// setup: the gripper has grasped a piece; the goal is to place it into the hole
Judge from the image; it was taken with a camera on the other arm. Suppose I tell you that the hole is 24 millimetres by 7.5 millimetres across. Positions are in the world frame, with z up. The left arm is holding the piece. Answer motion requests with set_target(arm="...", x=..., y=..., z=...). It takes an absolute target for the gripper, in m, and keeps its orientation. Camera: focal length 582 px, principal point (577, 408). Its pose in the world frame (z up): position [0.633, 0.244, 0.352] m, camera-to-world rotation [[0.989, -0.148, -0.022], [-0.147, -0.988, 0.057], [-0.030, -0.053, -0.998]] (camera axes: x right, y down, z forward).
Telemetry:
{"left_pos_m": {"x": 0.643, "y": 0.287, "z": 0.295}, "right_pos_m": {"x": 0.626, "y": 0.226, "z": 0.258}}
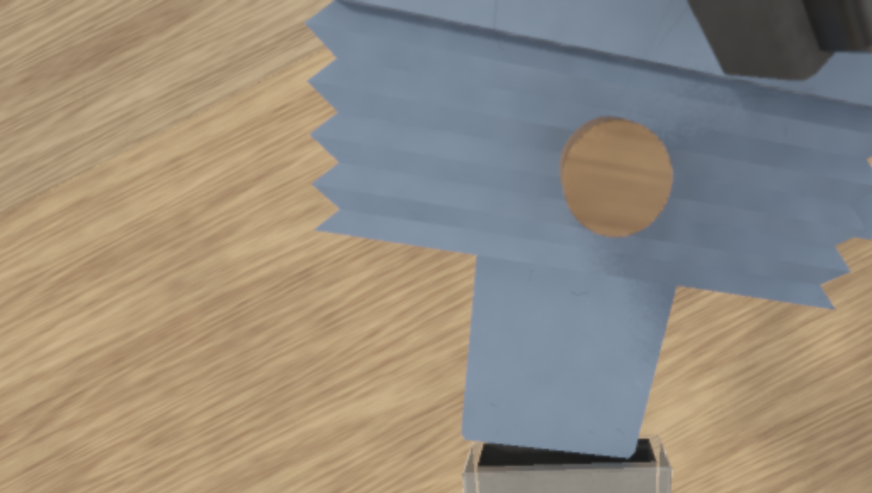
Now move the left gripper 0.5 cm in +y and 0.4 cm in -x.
set_target(arm="left", x=0.639, y=0.292, z=0.295)
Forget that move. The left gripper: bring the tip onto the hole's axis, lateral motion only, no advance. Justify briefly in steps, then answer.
Now at {"x": 0.643, "y": 0.287, "z": 0.295}
Move by {"x": 0.003, "y": 0.000, "z": 0.000}
x: 0.643 + 0.003 = 0.646
y: 0.287 + 0.000 = 0.287
z: 0.295 + 0.000 = 0.295
=> set_target(arm="left", x=0.646, y=0.287, z=0.295)
